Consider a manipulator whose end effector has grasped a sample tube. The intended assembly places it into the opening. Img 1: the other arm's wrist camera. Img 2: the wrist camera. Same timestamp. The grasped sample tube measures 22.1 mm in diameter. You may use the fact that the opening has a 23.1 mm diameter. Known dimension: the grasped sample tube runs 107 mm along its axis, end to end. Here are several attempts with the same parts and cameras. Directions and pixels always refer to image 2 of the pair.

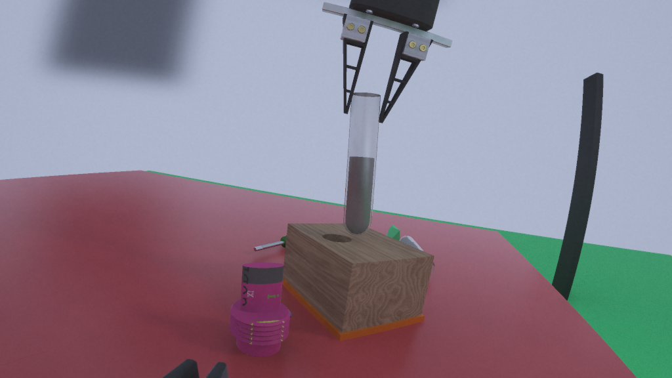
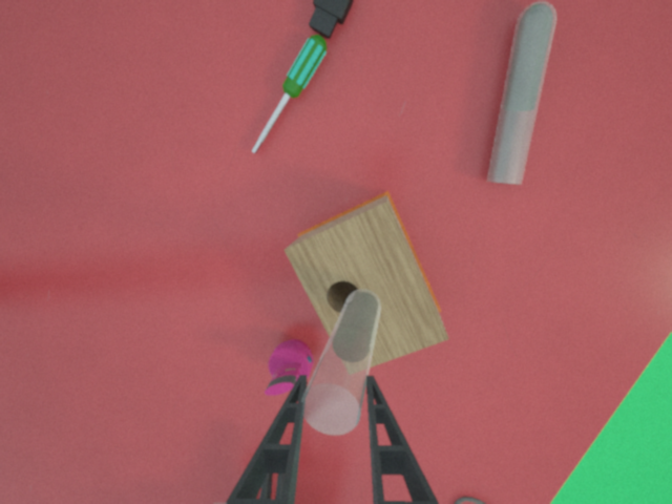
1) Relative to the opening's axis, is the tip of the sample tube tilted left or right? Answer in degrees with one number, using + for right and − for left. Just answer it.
4
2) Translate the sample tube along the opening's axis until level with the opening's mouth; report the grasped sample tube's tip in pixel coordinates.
(365, 298)
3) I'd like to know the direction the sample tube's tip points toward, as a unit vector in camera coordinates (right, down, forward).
[0.19, -0.27, 0.94]
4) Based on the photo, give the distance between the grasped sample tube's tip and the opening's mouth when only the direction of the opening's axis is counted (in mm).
4

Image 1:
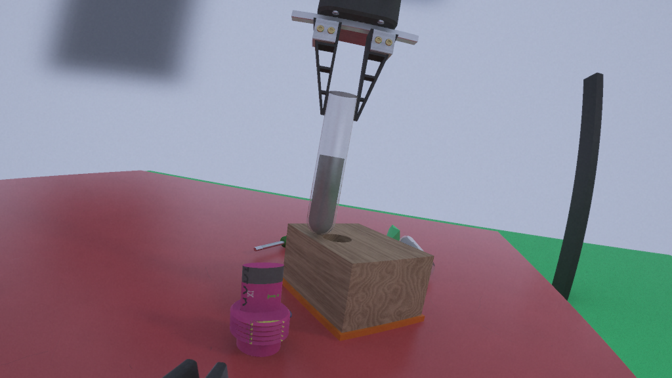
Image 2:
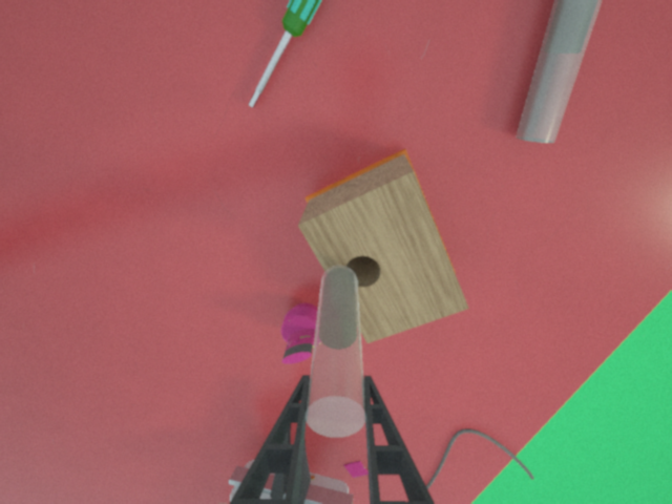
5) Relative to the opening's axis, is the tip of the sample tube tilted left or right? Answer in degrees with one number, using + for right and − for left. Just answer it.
-3
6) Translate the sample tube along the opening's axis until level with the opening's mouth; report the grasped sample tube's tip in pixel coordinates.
(339, 273)
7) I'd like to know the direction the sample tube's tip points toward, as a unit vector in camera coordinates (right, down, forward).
[0.01, -0.46, 0.89]
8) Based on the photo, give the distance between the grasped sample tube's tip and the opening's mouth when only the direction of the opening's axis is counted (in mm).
2

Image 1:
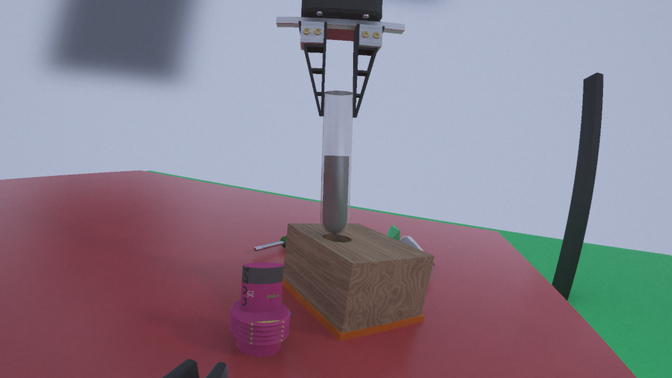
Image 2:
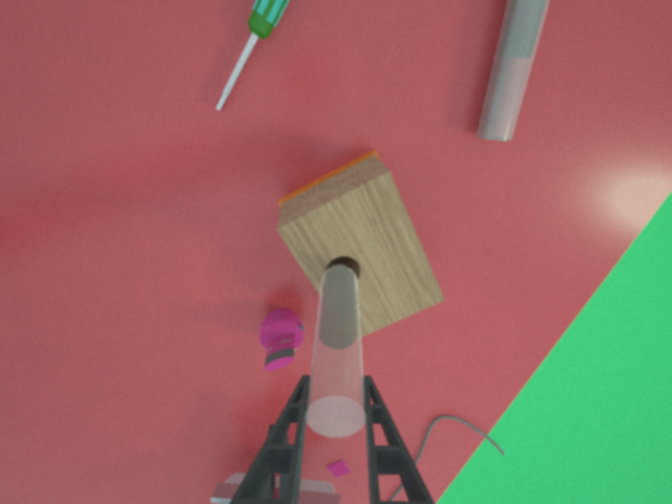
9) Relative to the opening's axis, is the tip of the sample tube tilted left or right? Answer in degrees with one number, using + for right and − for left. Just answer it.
6
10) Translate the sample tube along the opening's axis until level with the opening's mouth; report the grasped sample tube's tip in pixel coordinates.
(339, 272)
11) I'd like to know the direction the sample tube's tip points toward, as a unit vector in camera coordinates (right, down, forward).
[0.01, -0.46, 0.89]
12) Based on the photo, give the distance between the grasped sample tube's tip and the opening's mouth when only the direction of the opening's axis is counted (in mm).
3

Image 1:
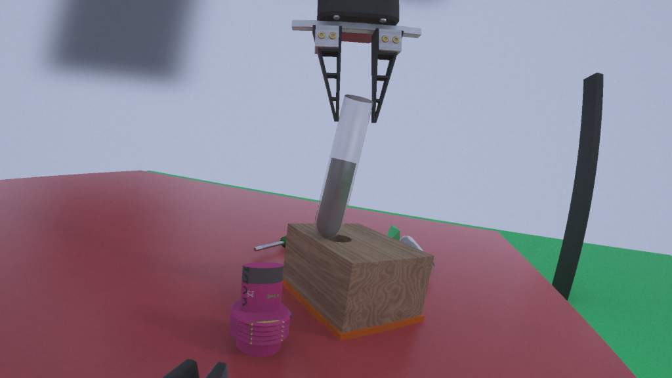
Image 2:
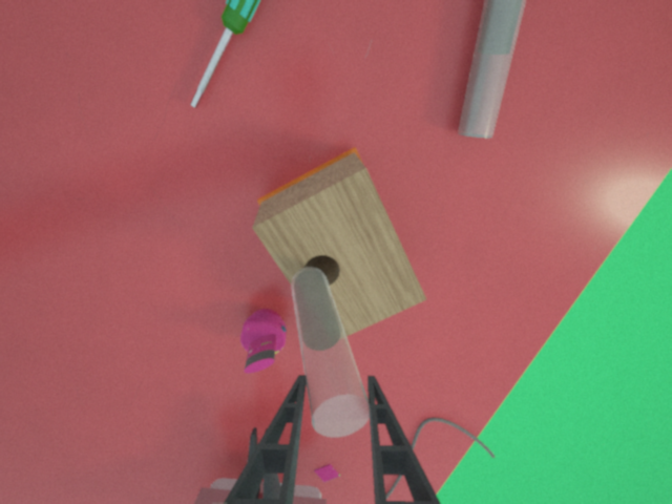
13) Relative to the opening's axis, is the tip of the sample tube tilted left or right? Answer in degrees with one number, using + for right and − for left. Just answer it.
-6
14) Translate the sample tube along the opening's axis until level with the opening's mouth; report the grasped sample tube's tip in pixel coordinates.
(307, 276)
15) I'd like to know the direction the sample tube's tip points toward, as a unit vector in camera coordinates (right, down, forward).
[-0.20, -0.45, 0.87]
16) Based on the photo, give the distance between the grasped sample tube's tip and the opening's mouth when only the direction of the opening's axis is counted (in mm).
0

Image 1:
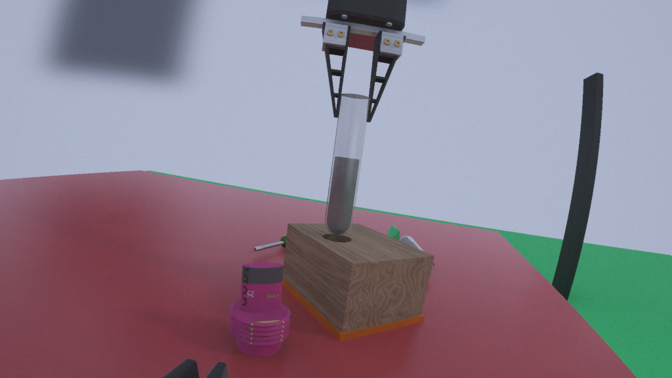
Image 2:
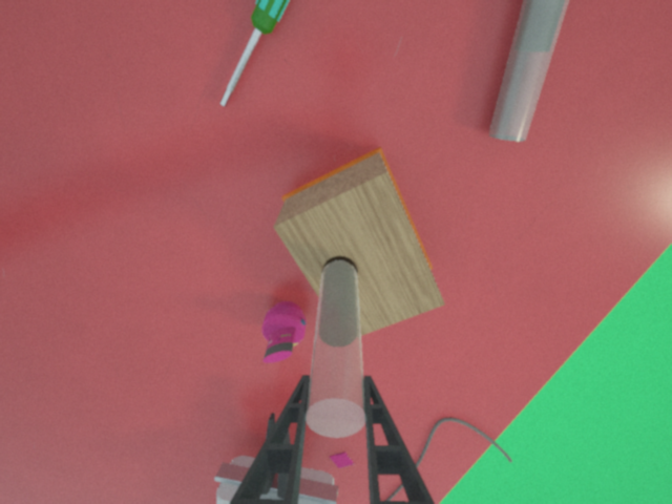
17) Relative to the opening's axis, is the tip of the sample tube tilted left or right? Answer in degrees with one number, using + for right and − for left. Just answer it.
0
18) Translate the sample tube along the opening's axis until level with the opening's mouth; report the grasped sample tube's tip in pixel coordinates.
(339, 268)
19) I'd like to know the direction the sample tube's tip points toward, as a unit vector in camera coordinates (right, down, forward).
[0.01, -0.50, 0.87]
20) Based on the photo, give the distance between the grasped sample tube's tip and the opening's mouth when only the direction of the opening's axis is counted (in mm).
2

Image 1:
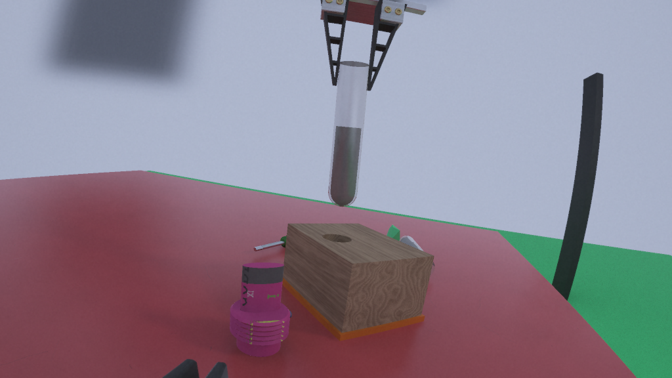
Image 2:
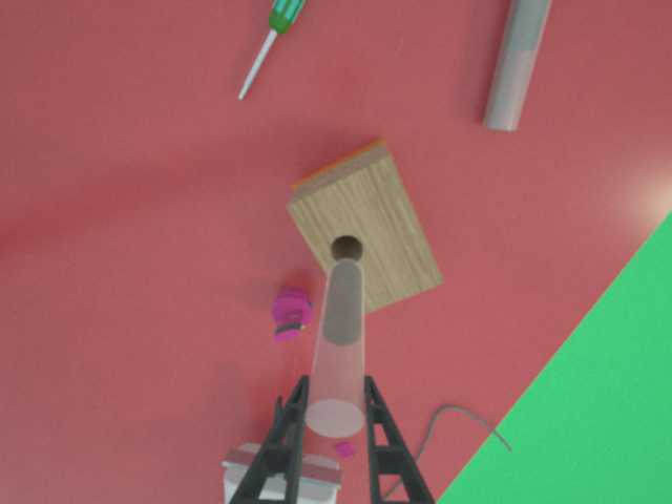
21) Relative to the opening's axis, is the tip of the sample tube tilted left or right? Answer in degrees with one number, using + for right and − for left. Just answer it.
3
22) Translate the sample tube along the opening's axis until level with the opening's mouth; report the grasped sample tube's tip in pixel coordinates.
(346, 250)
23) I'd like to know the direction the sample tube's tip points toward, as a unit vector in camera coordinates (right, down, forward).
[0.06, -0.51, 0.86]
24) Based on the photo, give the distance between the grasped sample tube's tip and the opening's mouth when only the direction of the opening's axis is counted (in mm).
25
